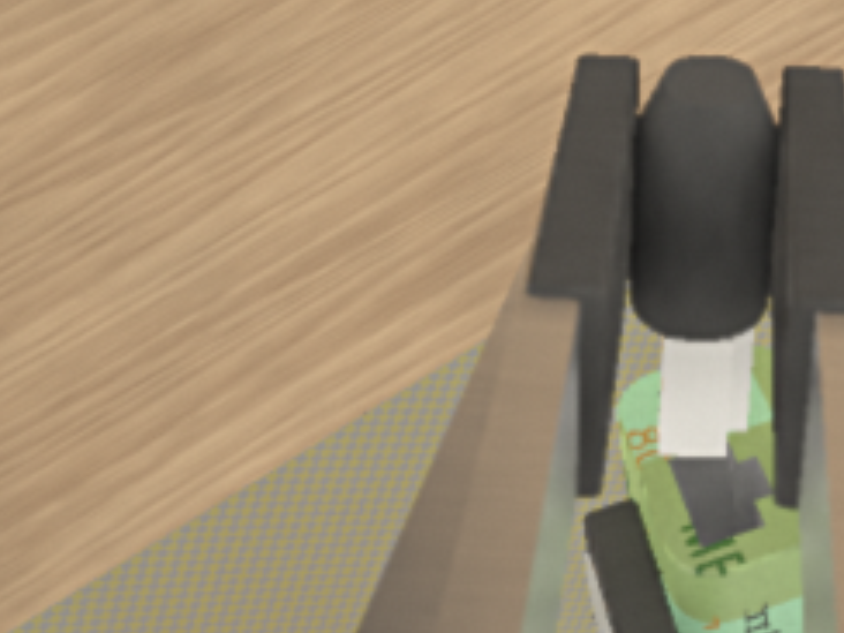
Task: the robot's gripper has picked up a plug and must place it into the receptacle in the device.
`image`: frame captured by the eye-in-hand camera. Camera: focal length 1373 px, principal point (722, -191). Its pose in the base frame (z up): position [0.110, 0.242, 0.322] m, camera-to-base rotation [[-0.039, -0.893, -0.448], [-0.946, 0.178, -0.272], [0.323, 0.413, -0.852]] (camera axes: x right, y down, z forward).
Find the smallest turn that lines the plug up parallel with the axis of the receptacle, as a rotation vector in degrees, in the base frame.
[1, 2, 6]
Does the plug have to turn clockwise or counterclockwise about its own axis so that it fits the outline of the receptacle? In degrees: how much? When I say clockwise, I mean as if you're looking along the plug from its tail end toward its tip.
18° counterclockwise
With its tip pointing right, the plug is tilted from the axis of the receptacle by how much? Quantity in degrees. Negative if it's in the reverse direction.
-7
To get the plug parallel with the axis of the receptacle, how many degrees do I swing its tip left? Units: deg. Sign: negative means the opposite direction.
-7
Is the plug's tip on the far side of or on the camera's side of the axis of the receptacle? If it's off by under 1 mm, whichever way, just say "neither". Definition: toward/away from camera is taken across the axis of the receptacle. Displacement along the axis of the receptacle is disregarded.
neither
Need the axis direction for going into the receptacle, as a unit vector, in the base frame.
[-1.00, 0.00, 0.10]
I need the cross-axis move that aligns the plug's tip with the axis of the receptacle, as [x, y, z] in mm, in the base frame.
[0.0, -1.6, 0.1]
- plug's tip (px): (692, 412)
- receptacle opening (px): (715, 491)
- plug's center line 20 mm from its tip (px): (700, 254)
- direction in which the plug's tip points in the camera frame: [-0.05, 0.93, 0.37]
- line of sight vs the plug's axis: 45°
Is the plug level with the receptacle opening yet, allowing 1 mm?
no
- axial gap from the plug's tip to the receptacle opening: 11.5 mm
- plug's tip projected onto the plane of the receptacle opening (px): (700, 495)
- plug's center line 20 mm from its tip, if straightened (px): (676, 254)
